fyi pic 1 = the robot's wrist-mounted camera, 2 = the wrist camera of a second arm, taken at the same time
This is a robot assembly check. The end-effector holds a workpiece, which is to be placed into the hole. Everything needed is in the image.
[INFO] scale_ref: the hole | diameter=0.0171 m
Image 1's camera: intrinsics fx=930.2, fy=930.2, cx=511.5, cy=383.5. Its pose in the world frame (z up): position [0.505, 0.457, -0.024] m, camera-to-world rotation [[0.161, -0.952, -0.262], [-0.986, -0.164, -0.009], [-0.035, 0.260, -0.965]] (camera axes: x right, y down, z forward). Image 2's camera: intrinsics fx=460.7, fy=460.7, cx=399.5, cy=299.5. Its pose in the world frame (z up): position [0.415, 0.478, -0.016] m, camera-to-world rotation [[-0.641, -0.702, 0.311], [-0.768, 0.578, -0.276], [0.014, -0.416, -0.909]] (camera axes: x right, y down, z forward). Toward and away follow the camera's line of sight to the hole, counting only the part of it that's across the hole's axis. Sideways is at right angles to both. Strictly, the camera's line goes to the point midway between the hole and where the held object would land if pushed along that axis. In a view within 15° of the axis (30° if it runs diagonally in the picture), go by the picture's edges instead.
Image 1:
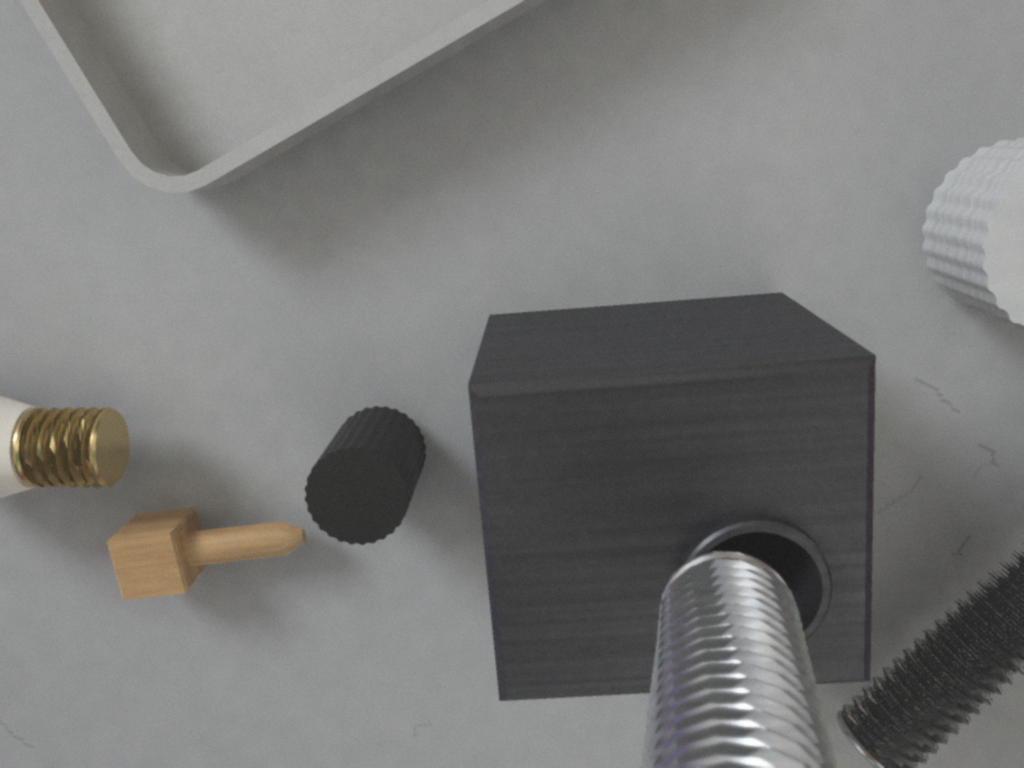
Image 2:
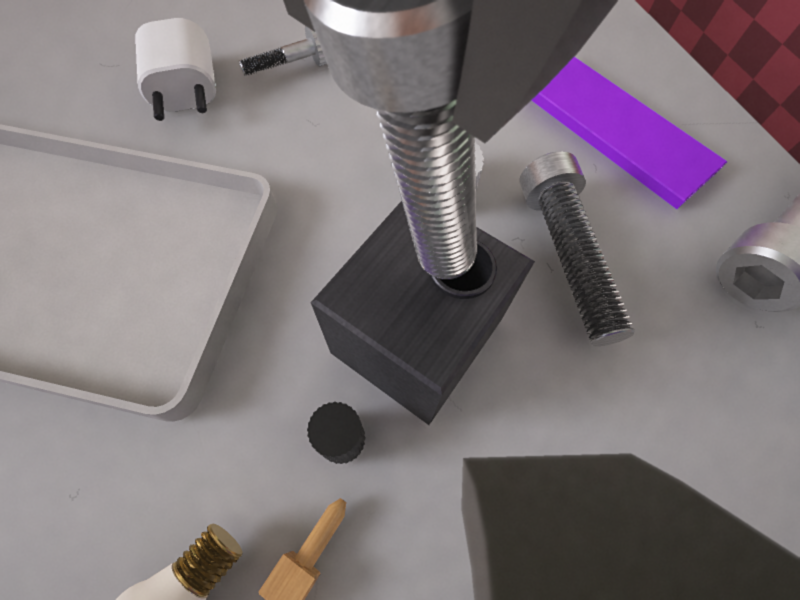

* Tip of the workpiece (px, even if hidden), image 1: [727, 612]
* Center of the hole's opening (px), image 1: [755, 593]
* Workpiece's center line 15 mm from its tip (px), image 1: [731, 672]
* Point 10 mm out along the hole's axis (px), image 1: [773, 633]
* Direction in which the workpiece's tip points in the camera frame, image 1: [0.20, -0.17, 0.97]
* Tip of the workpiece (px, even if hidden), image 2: [447, 253]
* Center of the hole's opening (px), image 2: [463, 264]
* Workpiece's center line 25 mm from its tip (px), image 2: [439, 203]
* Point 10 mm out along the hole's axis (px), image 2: [468, 247]
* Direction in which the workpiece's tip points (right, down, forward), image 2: [0.16, 0.35, 0.92]
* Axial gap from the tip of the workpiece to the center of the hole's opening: 10.6 mm
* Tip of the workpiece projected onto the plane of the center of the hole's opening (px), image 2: [443, 272]
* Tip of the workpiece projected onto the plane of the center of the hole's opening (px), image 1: [711, 571]
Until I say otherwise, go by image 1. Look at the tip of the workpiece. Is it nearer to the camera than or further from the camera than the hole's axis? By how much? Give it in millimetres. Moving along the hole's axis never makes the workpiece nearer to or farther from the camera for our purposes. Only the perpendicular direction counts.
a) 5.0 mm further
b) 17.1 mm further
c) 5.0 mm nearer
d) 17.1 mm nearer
c
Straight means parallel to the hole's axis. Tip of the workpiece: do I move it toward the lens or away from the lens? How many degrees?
Toward the lens, 8.5°
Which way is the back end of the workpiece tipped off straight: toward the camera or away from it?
The back end is tipped toward the camera.
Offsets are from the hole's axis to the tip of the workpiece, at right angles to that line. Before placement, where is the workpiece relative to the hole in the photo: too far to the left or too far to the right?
It's too far to the left.
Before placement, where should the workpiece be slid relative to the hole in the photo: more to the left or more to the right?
It should be slid more to the right.
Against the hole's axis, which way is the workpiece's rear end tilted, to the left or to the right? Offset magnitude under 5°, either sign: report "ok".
Left
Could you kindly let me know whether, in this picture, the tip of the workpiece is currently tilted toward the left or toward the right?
The tip is tilted toward the right.
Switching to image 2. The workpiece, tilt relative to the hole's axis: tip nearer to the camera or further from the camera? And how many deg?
6.4° further
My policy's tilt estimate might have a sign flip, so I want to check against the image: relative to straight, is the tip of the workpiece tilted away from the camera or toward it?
The tip is tilted away from the camera.
